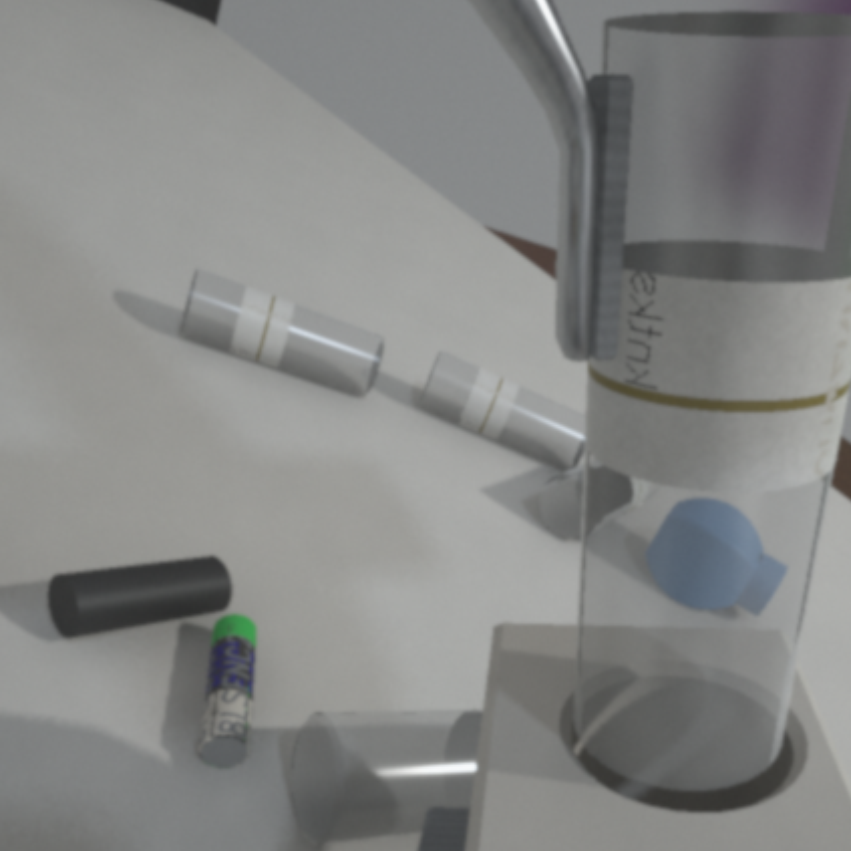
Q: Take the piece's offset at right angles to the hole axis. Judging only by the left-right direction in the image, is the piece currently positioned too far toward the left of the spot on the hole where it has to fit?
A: Yes
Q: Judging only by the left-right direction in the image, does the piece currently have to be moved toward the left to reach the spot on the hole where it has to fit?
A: No
